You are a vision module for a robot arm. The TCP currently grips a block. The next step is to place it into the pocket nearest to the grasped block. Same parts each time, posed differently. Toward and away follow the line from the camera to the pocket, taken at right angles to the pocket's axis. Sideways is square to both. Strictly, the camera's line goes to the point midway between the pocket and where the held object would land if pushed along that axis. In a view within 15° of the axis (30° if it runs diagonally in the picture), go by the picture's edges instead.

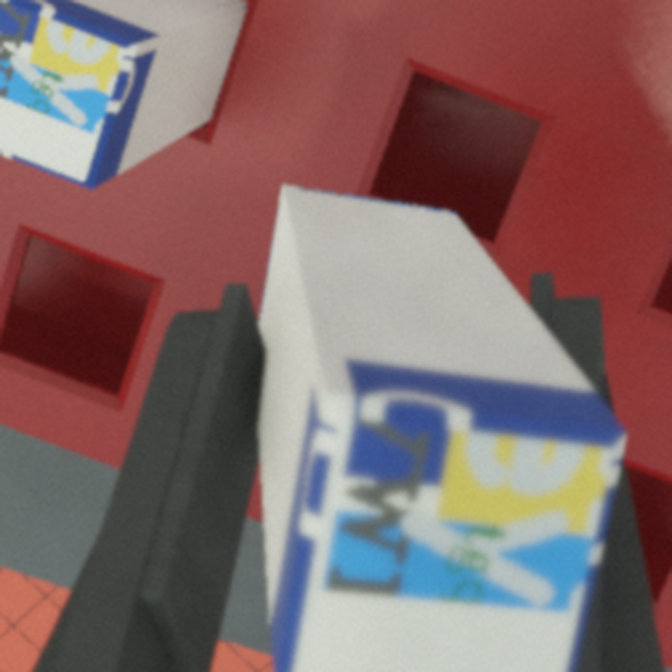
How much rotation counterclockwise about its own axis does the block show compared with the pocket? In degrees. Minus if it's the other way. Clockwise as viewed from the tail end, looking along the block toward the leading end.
10

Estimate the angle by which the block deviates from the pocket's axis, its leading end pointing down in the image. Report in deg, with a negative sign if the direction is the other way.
3

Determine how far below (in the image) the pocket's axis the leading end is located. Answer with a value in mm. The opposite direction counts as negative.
1.7

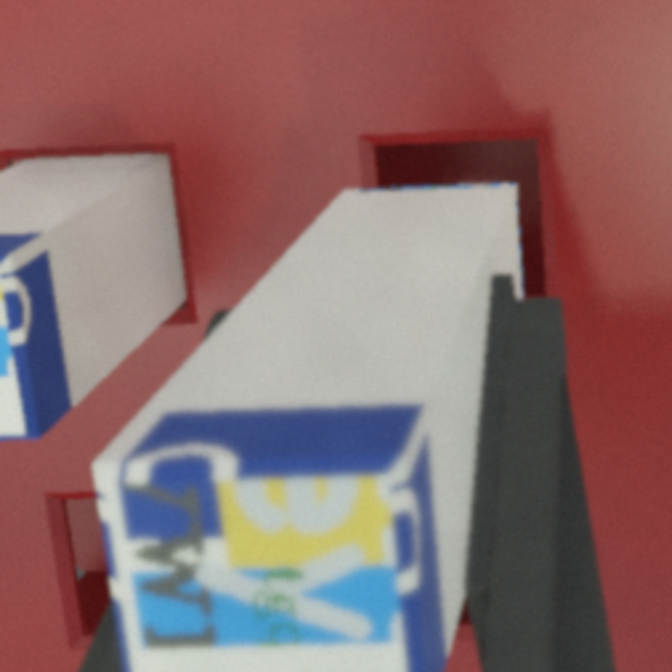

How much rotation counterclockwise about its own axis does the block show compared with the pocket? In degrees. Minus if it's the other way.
0

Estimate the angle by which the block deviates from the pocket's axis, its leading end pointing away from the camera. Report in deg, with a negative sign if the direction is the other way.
0

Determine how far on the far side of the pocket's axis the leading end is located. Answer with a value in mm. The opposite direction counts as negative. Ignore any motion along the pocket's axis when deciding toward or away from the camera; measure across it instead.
0.0

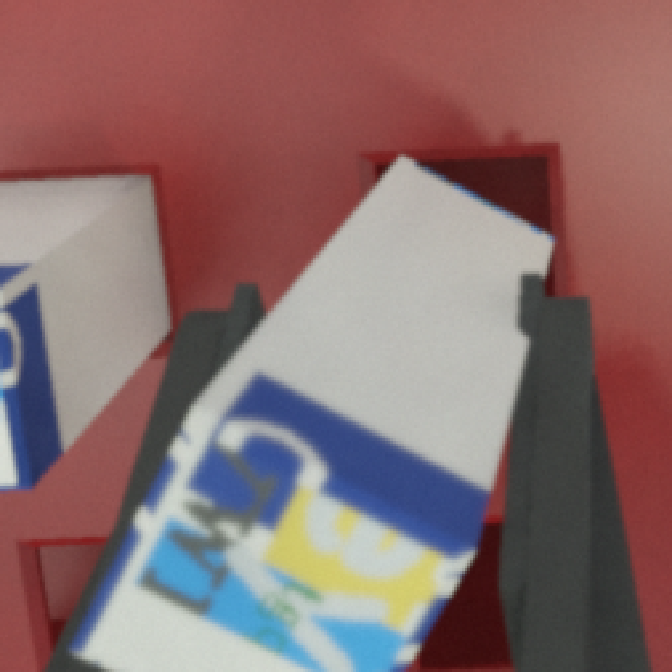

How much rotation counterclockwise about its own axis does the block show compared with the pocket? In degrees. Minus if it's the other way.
-32

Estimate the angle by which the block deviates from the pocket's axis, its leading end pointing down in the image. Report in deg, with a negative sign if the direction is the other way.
0

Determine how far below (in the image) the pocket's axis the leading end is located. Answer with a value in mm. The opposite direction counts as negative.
0.0

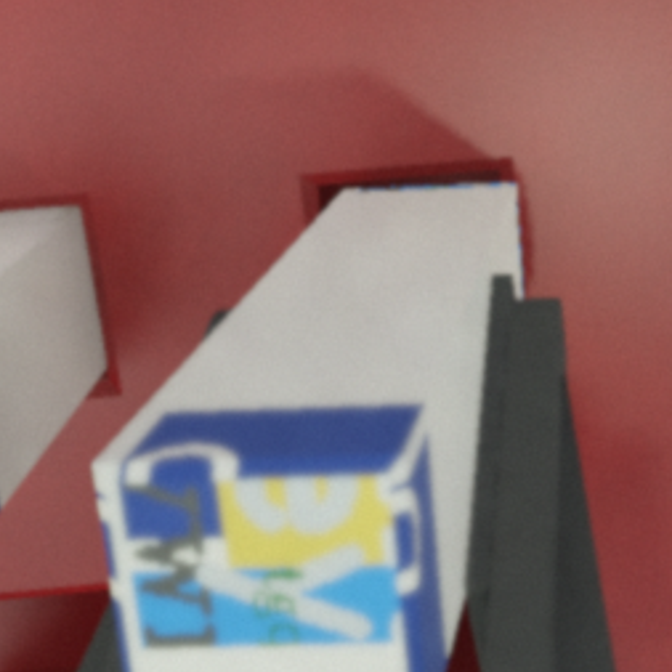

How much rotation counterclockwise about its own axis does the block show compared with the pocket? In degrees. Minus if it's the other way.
-1

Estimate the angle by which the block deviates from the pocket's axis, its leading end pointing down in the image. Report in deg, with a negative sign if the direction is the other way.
-1

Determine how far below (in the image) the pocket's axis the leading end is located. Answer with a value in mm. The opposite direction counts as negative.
-0.4

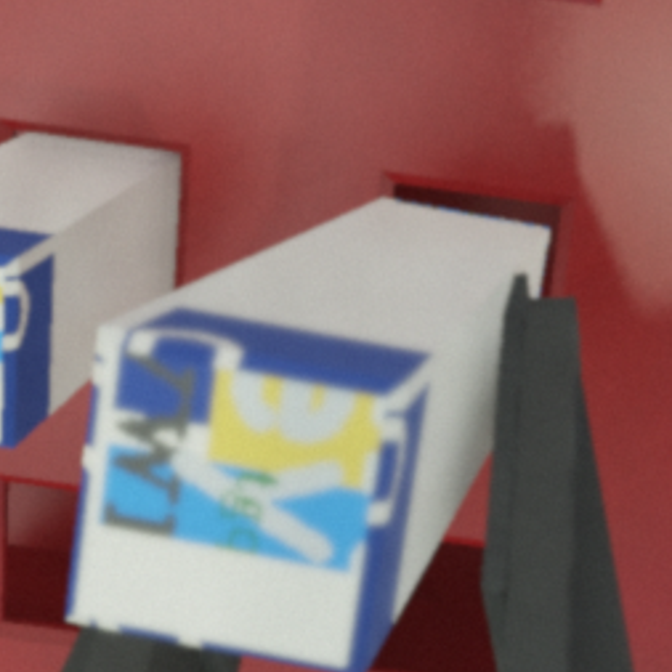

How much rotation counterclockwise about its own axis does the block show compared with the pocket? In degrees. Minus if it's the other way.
-2

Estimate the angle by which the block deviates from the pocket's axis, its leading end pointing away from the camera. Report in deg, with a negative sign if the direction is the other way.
5

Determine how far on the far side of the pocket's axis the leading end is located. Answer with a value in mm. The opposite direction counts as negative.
-1.9

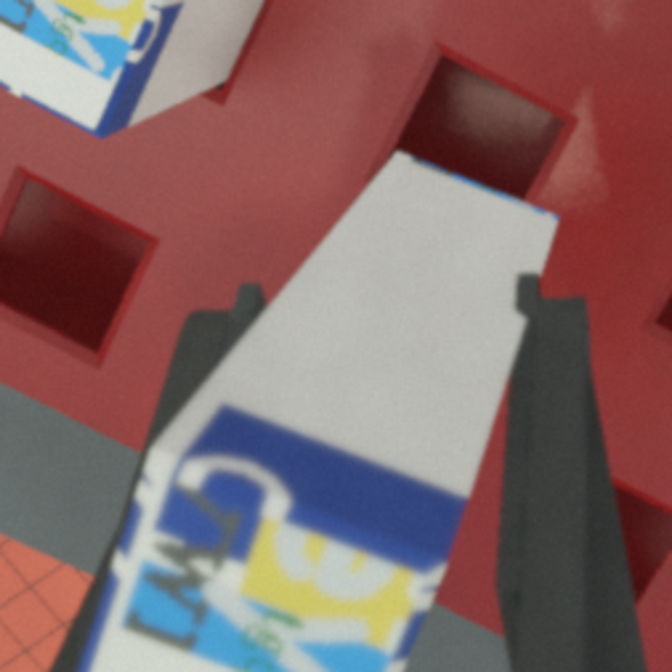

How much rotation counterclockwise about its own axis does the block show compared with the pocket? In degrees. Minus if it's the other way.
6

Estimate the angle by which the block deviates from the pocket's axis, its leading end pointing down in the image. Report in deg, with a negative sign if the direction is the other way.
-3

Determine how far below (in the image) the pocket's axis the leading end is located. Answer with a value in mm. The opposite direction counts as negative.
2.3

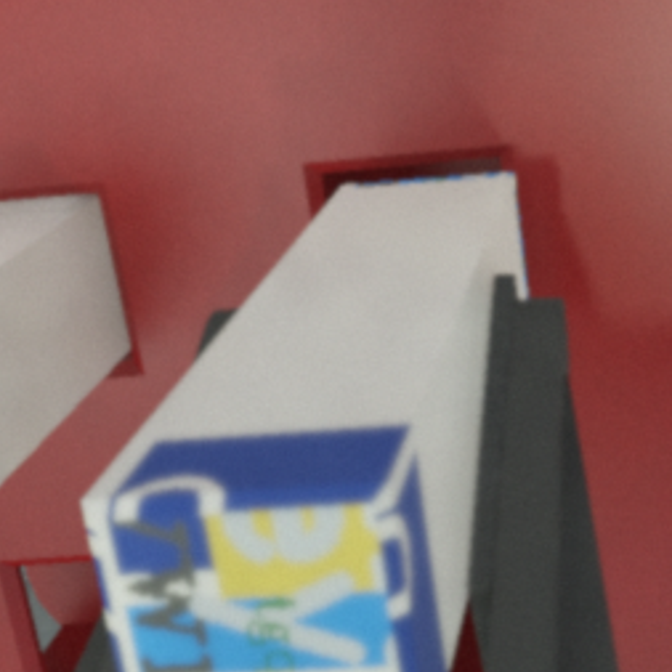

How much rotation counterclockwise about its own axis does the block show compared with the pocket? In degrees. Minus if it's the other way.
-1

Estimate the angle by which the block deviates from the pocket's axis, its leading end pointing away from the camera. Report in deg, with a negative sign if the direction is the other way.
0

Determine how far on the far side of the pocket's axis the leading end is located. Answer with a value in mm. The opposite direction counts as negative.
-1.4

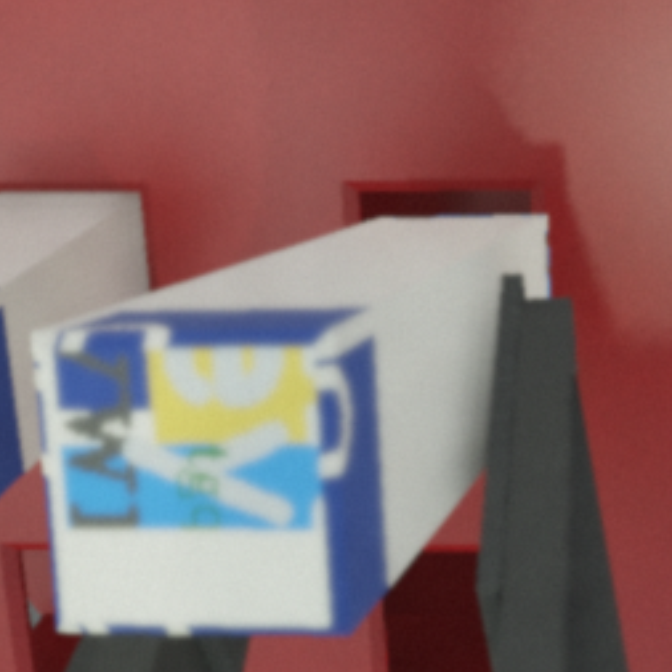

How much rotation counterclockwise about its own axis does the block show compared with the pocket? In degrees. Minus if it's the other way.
2

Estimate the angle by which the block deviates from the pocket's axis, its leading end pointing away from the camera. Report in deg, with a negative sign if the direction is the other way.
5

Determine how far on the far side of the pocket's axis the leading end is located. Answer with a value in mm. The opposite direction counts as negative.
-1.5
